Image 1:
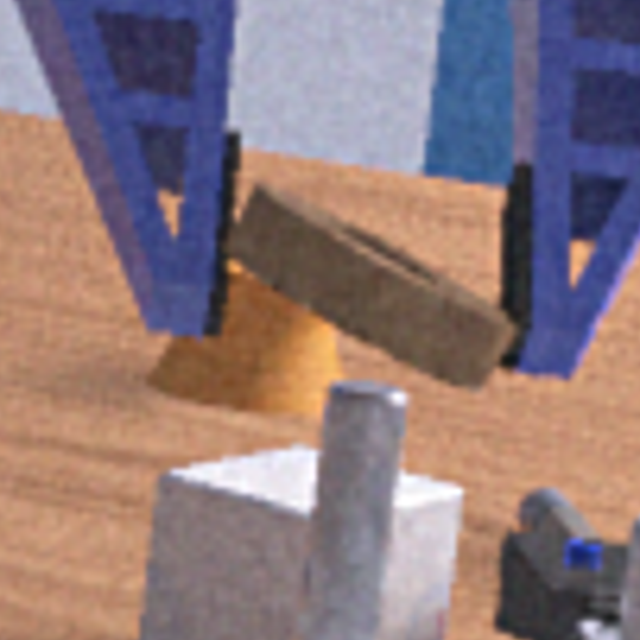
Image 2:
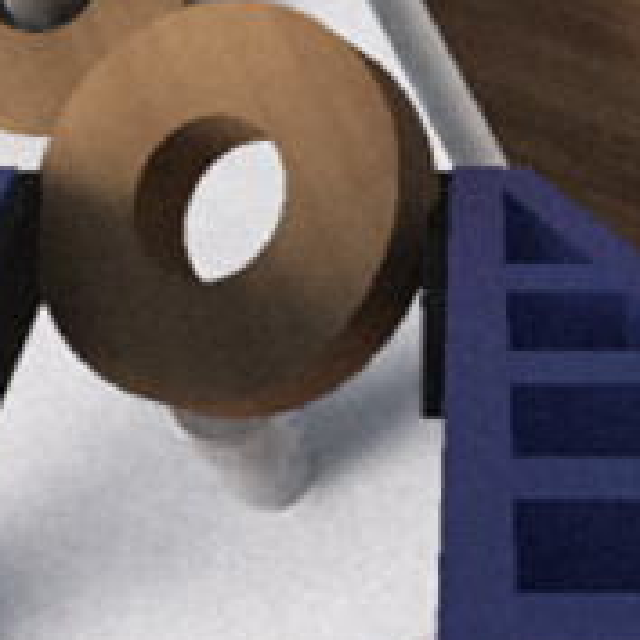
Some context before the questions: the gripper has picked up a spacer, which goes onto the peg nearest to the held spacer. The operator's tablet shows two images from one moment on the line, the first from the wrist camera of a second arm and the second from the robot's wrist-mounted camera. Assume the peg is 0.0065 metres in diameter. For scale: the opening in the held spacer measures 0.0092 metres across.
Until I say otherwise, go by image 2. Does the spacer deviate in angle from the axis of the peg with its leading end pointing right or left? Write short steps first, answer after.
Leading end at (257, 220)
10 mm back along its center line: (167, 177)
If it were straight, that would be at (237, 171)
The difference has a component of 71.9 px left
At about 19.33 px/mm, that's 71.9 / 19.33 = 3.7 mm
Its tail end leans asin(3.7 / 10) = 22° that way, so its leading end points right
Final answer: right
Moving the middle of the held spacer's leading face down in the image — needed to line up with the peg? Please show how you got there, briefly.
Leading end at (257, 220), peg at (217, 393)
Gap along the axis ≈ 6.5 mm
Pushed straight on, it lands at (268, 247)
Its miss has a component of 145.7 px up in the image
Scale that way ≈ 16.77 px/mm
Offset = 145.7 / 16.77 = 8.7 mm
Final answer: yes
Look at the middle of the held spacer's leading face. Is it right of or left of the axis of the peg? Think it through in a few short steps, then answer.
Leading end at (257, 220), peg at (217, 393)
Gap along the axis ≈ 6.5 mm
Pushed straight on, it lands at (268, 247)
Its miss has a component of 46.8 px right
Scale that way ≈ 17.03 px/mm
Offset = 46.8 / 17.03 = 2.7 mm
Final answer: right
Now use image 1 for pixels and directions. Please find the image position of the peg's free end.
(368, 387)
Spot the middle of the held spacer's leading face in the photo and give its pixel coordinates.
(350, 319)
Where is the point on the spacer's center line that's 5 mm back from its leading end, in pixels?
(382, 261)
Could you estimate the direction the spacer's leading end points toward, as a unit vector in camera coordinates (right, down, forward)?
[-0.48, 0.88, 0.02]
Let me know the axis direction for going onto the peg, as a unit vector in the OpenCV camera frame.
[-0.12, 0.99, 0.03]
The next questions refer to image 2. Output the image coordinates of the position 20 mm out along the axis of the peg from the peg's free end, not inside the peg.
(166, 324)
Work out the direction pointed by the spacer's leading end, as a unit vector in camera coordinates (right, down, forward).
[0.37, 0.27, 0.89]
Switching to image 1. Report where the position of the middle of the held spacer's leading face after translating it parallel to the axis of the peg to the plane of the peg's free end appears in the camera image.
(340, 404)
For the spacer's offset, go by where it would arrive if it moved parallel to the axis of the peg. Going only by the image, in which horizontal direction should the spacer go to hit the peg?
Rightward
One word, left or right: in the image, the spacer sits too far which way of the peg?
left
